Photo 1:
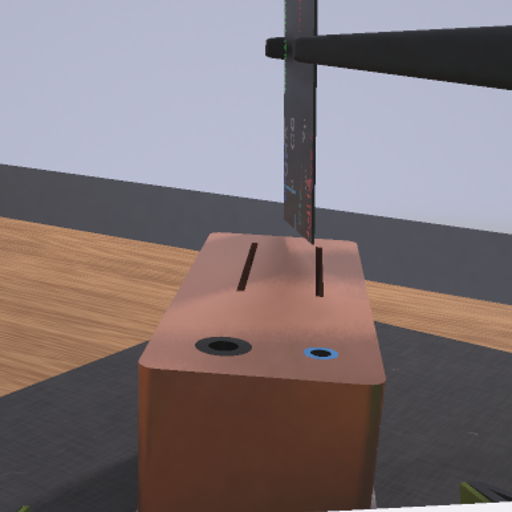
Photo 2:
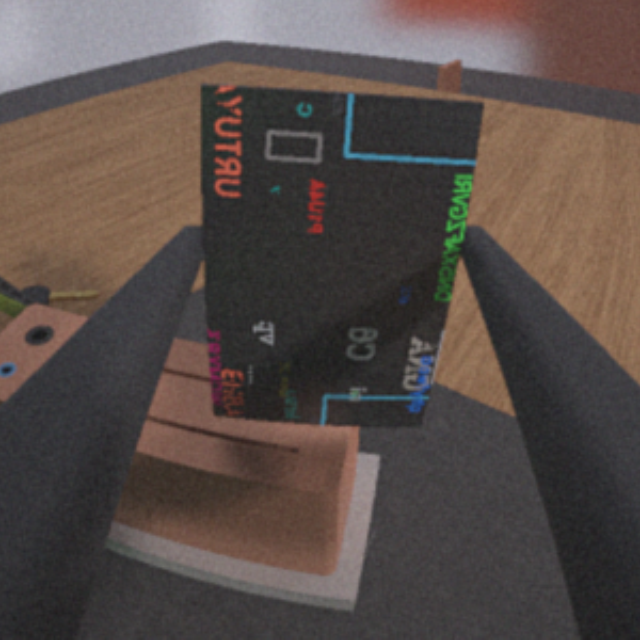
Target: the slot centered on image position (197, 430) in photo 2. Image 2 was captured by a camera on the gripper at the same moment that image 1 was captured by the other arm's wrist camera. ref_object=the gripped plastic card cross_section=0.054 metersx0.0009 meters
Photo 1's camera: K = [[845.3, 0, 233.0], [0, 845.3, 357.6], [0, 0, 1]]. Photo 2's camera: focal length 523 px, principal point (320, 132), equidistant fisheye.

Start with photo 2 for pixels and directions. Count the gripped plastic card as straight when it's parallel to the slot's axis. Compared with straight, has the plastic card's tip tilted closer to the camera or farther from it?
Closer to the camera.
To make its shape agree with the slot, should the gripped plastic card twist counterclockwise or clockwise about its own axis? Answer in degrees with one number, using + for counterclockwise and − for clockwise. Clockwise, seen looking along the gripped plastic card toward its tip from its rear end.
-10
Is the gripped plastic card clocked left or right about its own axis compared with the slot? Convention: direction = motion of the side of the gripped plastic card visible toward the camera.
right
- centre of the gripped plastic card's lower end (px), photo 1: (297, 230)
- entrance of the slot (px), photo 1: (319, 269)
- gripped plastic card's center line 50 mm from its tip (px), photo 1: (298, 59)
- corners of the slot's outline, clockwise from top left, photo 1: (315, 247), (322, 247), (323, 296), (315, 296)
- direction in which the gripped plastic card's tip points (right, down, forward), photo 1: [0.01, 0.96, 0.29]
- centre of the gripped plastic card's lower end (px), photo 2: (317, 424)
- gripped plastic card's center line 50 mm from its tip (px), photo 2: (331, 262)
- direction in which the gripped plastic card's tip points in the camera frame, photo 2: [-0.06, 0.96, 0.27]
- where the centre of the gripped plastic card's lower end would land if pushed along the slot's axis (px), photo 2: (317, 433)
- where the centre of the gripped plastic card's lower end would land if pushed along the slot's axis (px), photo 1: (296, 243)
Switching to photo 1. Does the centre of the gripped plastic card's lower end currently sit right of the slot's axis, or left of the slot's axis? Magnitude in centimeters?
left, 0.71 cm
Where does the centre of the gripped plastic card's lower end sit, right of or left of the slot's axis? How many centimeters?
left, 0.71 cm
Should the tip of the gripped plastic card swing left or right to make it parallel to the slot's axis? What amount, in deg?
left, 4°
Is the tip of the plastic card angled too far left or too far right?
Too far right
